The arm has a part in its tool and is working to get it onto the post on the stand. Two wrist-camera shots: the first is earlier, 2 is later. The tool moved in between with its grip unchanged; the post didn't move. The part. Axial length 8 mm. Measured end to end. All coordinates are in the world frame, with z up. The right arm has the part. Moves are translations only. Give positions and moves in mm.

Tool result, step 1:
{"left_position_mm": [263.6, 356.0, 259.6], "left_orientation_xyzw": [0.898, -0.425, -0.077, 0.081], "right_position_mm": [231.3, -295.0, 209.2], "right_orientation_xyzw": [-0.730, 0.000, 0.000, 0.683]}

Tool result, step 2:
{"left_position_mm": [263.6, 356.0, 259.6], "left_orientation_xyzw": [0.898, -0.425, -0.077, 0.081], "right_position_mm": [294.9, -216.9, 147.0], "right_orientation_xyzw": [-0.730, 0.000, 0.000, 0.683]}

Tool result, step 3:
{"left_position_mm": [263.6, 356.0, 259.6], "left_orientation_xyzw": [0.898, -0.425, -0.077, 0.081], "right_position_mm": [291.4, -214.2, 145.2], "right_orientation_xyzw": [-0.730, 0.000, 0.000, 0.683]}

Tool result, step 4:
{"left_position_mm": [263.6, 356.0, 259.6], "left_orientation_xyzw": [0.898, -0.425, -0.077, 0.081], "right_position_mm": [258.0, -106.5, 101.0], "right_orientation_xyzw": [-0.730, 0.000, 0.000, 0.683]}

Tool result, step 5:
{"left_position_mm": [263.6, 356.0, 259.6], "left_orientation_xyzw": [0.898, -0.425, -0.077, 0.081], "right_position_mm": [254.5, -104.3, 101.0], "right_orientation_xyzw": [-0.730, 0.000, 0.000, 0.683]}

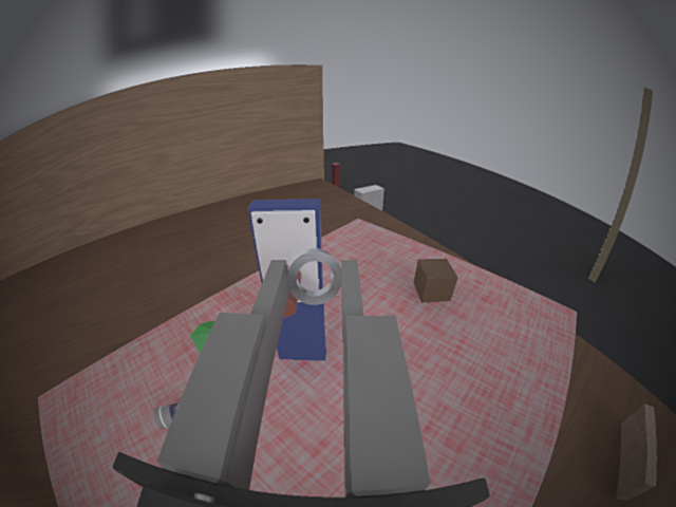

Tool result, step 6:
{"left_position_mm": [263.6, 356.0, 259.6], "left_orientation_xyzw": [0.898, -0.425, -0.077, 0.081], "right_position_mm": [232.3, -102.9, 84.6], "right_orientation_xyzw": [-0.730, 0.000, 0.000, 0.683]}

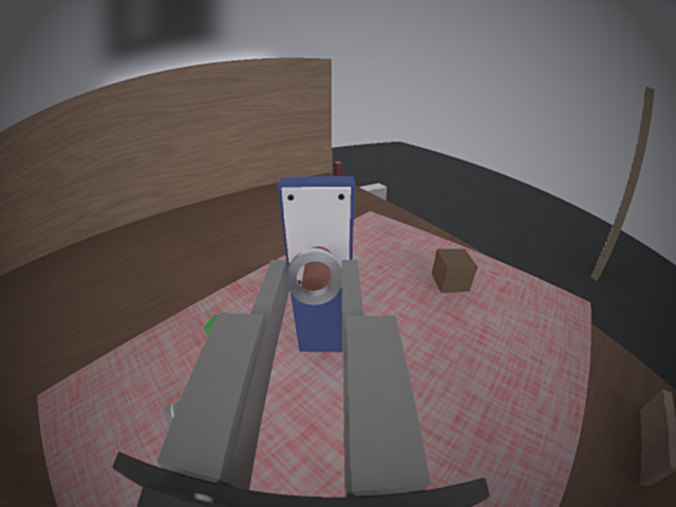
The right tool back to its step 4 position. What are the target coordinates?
[258.0, -106.5, 101.0]
